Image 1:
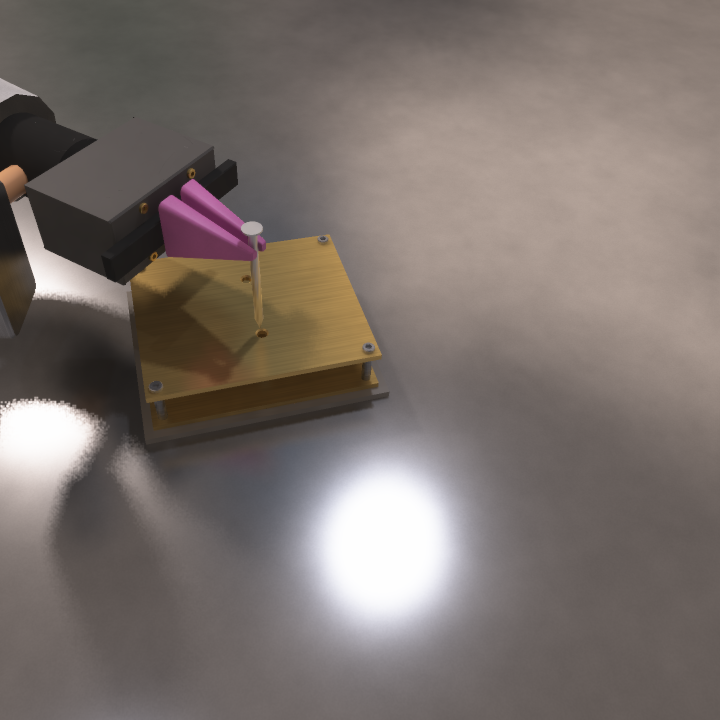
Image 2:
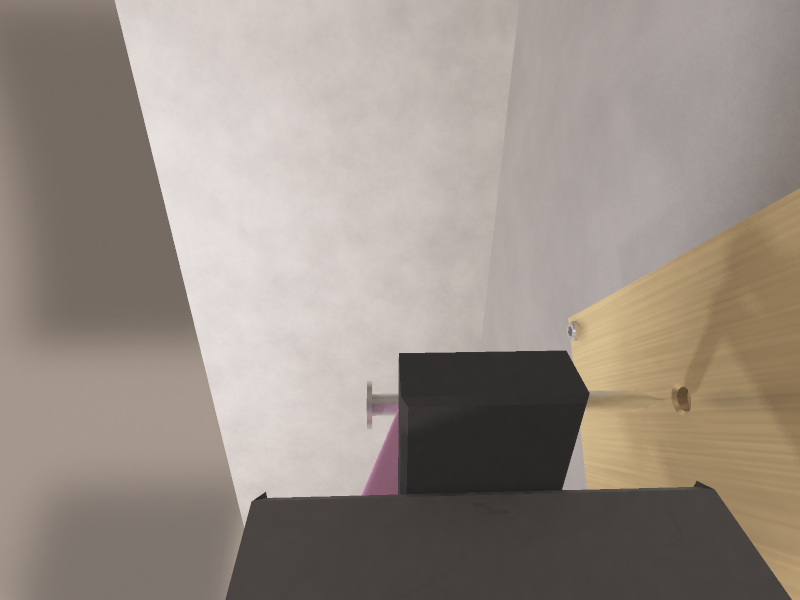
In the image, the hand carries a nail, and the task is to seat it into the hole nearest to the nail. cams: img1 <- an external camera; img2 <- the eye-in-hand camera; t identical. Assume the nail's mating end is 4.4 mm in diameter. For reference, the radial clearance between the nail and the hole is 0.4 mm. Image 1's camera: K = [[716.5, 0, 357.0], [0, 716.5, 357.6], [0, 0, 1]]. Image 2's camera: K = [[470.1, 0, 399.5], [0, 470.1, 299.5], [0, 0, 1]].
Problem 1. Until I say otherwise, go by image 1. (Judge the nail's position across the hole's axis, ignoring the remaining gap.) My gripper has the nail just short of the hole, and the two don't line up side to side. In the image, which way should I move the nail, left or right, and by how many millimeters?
Right, 0.9 mm
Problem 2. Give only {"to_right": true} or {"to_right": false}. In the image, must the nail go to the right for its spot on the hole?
{"to_right": true}
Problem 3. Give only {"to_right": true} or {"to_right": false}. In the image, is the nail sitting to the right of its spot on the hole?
{"to_right": false}
